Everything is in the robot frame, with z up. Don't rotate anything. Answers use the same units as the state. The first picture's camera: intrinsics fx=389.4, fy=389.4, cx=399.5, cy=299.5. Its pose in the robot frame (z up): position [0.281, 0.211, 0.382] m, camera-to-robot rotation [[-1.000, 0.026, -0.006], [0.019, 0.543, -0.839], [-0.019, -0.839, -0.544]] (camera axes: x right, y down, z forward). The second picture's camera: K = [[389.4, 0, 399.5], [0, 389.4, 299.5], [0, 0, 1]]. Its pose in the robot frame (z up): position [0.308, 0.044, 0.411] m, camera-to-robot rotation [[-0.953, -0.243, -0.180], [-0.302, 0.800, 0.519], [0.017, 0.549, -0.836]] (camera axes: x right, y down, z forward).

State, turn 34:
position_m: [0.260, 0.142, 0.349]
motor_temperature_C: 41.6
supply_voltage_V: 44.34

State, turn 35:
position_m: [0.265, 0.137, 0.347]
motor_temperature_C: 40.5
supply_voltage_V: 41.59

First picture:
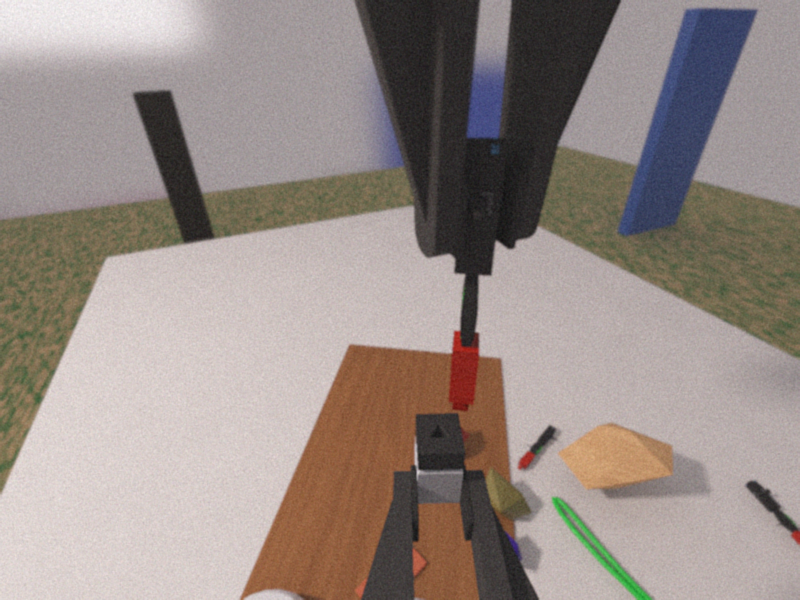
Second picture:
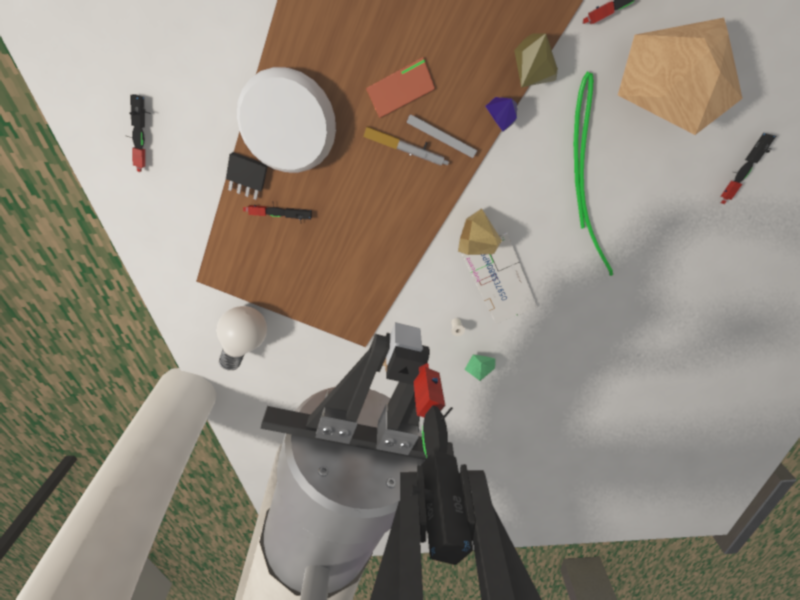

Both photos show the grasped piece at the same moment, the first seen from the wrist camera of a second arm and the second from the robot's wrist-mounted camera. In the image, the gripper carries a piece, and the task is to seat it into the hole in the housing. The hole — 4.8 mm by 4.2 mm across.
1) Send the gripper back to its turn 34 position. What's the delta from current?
[-0.005, 0.005, 0.002]

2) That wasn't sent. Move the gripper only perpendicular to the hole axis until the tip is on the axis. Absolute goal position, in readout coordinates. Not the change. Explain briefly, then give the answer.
Now at [0.265, 0.137, 0.347]
Move by [0.006, 0.006, 0.000]
x: 0.265 + 0.006 = 0.271
y: 0.137 + 0.006 = 0.143
z: 0.347 + 0.000 = 0.347
=> [0.271, 0.143, 0.347]
